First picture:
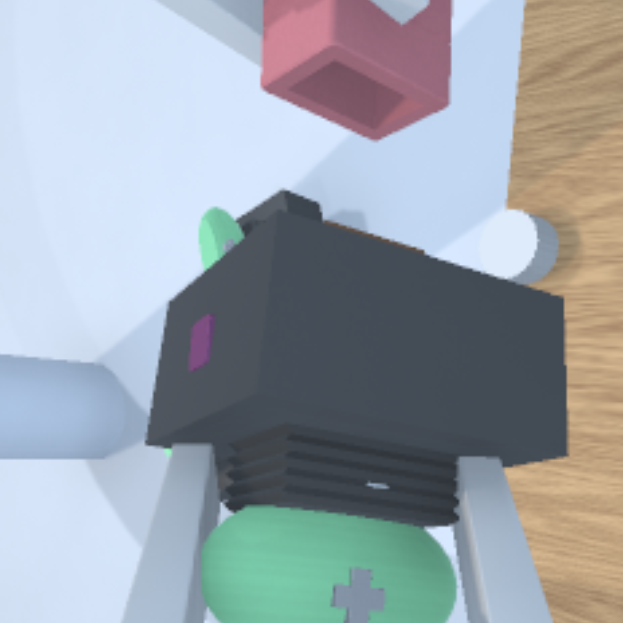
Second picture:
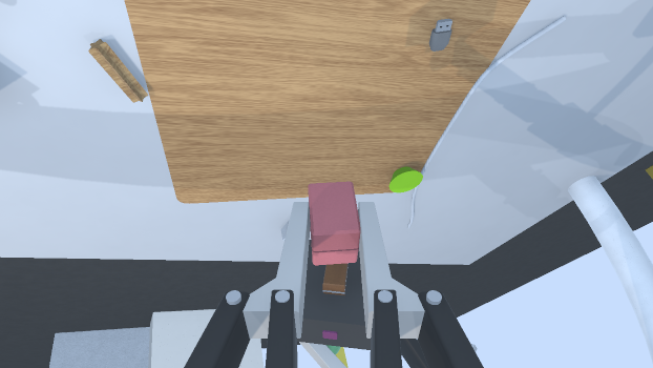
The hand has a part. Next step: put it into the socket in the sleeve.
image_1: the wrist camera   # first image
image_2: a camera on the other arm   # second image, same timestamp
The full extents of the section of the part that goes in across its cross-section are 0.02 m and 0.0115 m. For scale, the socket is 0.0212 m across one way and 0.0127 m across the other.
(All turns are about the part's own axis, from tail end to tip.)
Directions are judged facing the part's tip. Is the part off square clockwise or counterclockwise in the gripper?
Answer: counterclockwise
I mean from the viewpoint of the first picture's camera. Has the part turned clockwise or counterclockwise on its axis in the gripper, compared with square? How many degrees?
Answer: clockwise, 29°
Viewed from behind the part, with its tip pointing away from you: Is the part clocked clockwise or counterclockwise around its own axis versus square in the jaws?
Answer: clockwise
